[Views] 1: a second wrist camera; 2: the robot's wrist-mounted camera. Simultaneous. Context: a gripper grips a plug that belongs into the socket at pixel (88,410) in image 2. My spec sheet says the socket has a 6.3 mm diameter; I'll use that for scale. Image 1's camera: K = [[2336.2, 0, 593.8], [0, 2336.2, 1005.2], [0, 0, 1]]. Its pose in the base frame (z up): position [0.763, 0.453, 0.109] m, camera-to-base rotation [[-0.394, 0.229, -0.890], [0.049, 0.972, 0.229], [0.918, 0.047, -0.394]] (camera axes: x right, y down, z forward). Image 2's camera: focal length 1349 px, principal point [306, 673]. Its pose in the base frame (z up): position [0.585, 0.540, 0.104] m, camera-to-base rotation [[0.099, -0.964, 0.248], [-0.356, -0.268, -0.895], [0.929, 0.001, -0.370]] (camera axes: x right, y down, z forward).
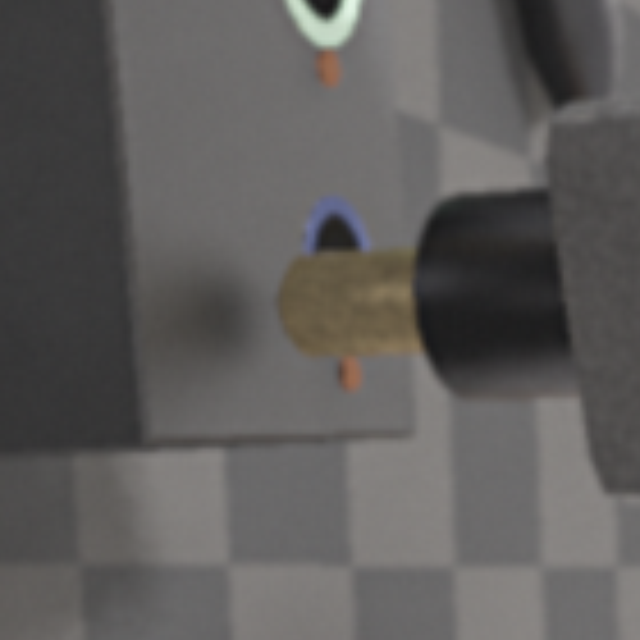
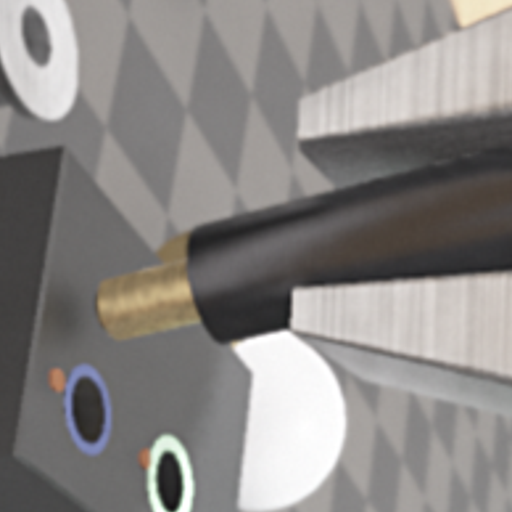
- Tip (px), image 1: [298, 306]
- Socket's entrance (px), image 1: [339, 269]
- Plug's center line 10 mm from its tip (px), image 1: [451, 298]
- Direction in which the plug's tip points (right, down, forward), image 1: [-0.87, -0.10, 0.48]
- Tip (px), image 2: [105, 311]
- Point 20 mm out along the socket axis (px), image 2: [288, 393]
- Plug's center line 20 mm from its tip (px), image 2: [306, 263]
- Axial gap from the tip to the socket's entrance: 1.9 mm
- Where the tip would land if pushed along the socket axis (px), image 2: [87, 314]
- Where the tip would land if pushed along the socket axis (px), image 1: [268, 309]

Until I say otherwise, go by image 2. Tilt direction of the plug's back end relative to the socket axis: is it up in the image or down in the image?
Up

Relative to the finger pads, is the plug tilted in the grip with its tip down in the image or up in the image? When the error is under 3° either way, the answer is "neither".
Down
